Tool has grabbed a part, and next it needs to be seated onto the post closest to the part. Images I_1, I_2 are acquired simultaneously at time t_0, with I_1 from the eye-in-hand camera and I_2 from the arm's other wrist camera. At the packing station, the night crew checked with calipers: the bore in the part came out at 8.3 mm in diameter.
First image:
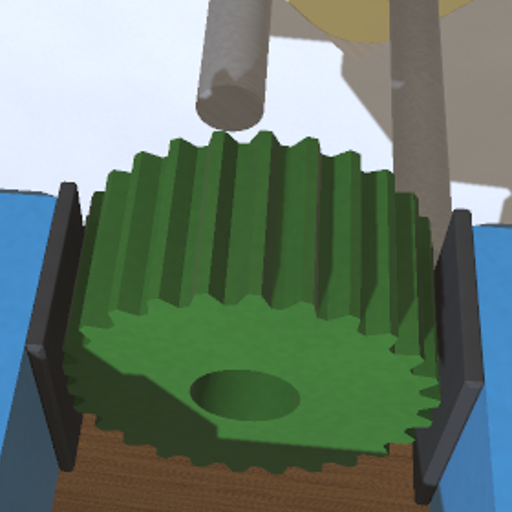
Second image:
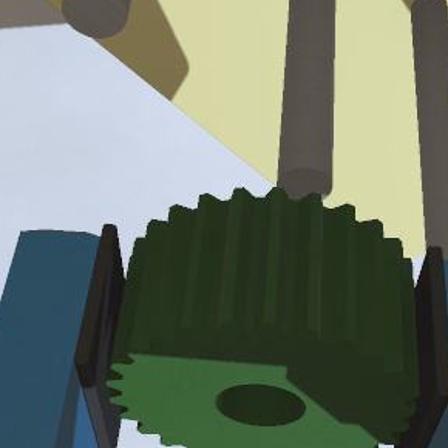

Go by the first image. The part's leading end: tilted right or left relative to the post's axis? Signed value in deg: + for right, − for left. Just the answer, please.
0
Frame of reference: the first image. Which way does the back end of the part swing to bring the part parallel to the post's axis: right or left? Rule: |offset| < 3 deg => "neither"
neither
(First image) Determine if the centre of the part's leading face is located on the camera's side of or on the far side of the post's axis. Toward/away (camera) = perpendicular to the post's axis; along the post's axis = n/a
Far side
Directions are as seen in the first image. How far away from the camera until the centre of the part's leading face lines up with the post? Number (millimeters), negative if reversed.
-1.1
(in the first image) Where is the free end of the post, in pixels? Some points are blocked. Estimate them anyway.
(229, 109)
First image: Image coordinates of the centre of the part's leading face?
(255, 243)
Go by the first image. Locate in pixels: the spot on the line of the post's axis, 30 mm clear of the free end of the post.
(199, 412)
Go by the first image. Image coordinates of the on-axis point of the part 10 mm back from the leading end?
(248, 349)
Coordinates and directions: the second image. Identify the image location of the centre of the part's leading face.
(268, 280)
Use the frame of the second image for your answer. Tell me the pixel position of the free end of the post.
(304, 186)
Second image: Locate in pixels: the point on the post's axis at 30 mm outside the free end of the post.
(293, 437)
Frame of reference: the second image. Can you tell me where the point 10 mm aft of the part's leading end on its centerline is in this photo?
(262, 367)
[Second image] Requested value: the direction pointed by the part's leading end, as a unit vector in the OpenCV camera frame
[0.11, -0.80, 0.59]
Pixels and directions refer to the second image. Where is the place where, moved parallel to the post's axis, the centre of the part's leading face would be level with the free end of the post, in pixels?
(275, 177)
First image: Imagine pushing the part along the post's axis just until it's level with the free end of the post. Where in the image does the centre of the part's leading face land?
(264, 120)
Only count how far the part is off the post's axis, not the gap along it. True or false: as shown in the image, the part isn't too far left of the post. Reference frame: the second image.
False
